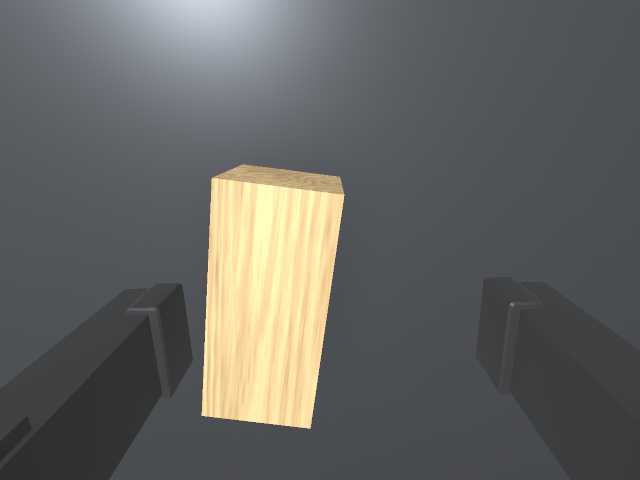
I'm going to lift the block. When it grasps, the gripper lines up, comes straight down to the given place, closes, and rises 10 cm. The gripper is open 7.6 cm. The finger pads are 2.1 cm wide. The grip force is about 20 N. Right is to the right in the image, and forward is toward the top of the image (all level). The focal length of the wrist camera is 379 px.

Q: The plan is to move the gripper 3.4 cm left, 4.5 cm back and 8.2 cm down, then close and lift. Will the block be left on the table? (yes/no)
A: yes
